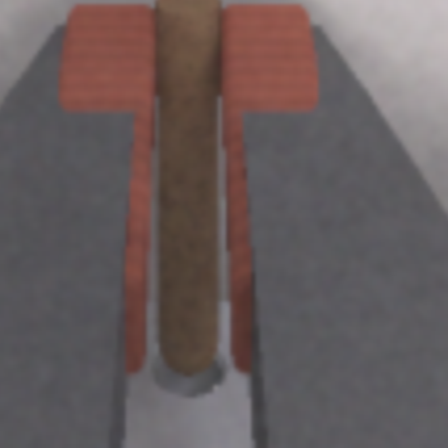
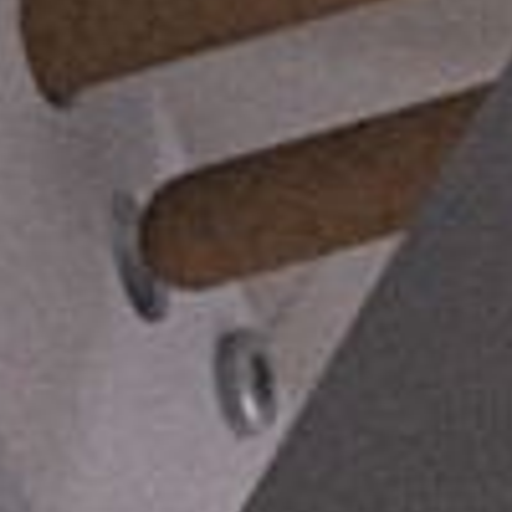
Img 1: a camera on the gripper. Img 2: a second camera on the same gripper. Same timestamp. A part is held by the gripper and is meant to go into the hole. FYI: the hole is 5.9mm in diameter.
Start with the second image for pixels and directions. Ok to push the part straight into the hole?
Yes. It's lined up and straight, so guide it straight in.
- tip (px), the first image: (188, 367)
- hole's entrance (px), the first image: (189, 368)
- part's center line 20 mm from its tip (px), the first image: (188, 172)
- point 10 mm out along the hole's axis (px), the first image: (189, 272)
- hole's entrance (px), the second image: (141, 248)
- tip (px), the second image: (143, 245)
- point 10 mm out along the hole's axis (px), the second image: (339, 190)
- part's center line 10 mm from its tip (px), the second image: (341, 187)
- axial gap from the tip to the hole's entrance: 0.2 mm
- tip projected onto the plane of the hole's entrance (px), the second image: (140, 246)
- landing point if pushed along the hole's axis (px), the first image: (188, 368)
